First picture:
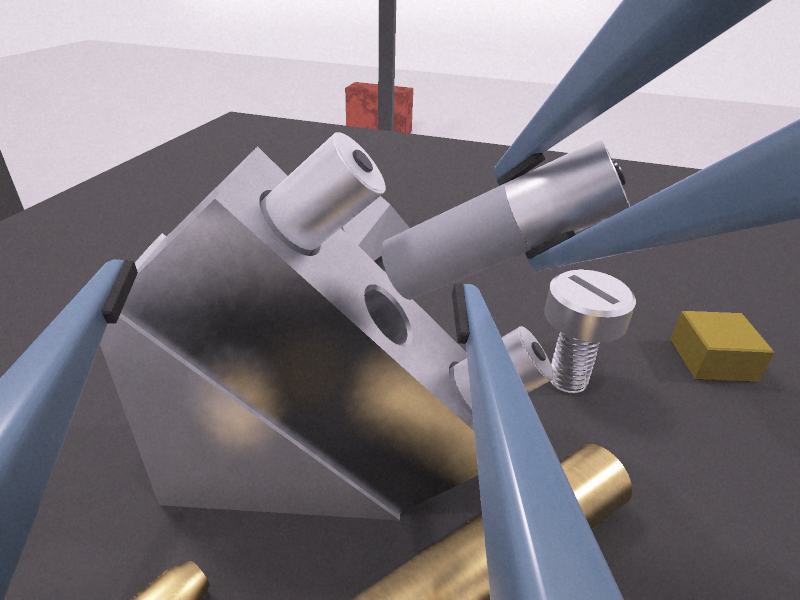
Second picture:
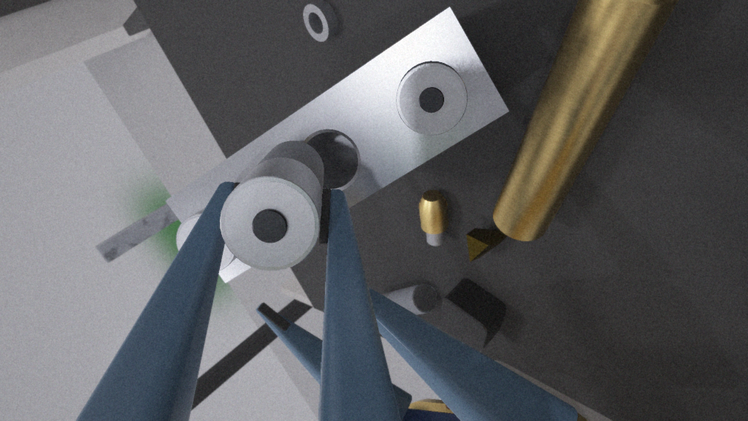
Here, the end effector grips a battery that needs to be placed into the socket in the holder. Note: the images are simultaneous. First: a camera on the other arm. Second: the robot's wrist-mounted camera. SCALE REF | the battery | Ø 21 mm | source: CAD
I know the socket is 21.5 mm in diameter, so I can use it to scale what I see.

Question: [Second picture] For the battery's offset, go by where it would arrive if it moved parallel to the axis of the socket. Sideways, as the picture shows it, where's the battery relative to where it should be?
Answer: Too far left
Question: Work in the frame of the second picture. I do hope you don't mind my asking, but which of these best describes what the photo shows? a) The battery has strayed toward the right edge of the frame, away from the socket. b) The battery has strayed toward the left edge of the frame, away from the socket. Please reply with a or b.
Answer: b
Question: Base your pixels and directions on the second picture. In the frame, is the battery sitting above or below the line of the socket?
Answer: Below
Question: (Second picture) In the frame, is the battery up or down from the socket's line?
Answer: It's down from the line in the frame.
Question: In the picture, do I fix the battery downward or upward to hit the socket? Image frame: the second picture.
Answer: Fix it upward in the picture.
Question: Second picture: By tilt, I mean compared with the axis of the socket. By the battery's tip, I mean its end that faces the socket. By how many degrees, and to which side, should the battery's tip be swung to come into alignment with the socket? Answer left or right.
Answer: 11.2 degrees, right
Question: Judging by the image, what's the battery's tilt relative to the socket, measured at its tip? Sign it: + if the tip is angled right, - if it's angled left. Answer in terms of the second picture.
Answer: -11.2°
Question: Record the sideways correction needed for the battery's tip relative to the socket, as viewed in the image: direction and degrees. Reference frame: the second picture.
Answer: Right, 11.2°
